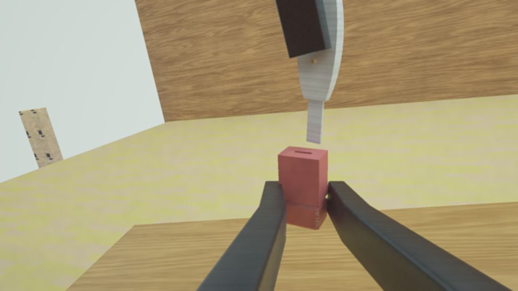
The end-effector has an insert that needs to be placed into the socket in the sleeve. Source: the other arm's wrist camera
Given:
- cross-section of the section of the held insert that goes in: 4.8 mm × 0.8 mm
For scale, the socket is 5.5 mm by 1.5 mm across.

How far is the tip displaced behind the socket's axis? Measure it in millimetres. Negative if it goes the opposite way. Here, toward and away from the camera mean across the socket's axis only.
5
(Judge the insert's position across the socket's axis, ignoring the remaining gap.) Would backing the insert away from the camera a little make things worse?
Yes
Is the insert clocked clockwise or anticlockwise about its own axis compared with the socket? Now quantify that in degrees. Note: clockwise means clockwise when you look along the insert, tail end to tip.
Hard to tell from this view: probably between 20 degrees clockwise and 11 degrees anticlockwise. A closer look or another angle would help.
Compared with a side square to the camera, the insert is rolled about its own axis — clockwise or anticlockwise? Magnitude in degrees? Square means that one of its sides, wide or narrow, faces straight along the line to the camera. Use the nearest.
Hard to tell from this view: probably between 45 degrees clockwise and 14 degrees clockwise. I'd look again from closer, or from another side.
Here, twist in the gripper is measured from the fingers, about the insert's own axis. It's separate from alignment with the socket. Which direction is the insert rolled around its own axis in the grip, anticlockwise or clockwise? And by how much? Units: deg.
Unclear from this view: probably between 28 degrees clockwise and 2 degrees anticlockwise. I'd look again from closer, or from another side.
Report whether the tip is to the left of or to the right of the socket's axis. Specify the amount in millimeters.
right, 3 mm
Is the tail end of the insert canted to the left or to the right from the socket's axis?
right
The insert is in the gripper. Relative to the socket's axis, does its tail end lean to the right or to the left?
right
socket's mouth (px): (303, 152)
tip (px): (313, 142)
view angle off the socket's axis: 70 degrees
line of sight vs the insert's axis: 70 degrees
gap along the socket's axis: 2 mm
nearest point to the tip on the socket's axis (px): (302, 147)
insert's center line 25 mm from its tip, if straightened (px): (313, 60)
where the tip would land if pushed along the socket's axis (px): (313, 147)
